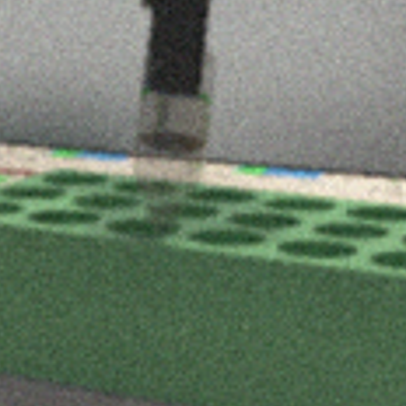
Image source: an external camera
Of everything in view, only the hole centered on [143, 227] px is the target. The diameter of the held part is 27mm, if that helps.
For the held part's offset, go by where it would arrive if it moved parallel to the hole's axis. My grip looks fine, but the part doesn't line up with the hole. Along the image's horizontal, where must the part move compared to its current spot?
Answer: To the left of it.
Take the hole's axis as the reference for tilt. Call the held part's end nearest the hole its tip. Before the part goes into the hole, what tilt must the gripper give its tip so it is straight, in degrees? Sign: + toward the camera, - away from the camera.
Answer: -25°
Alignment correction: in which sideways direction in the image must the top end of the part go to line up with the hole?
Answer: Left
